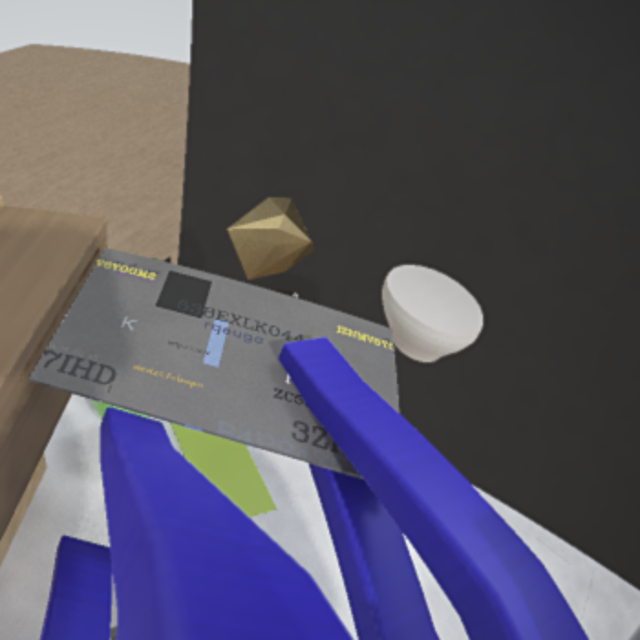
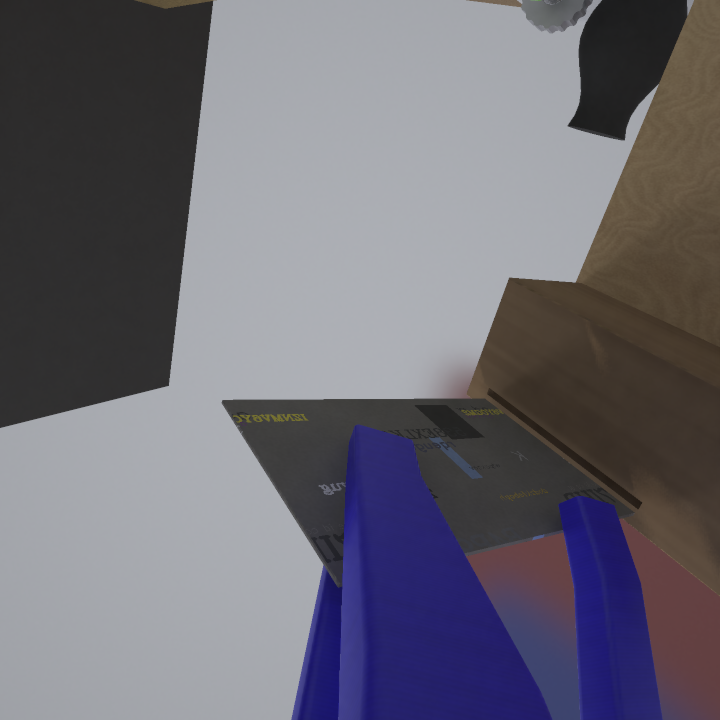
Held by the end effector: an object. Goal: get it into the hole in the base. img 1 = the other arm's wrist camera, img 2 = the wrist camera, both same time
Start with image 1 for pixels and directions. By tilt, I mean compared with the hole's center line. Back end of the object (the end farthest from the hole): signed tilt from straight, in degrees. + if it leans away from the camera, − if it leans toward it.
2.9°
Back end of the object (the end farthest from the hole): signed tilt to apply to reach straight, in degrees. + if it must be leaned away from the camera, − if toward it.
-2.9°
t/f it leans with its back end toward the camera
false
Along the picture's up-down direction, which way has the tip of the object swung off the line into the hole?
Upward
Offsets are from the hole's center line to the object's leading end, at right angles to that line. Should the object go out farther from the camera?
Yes
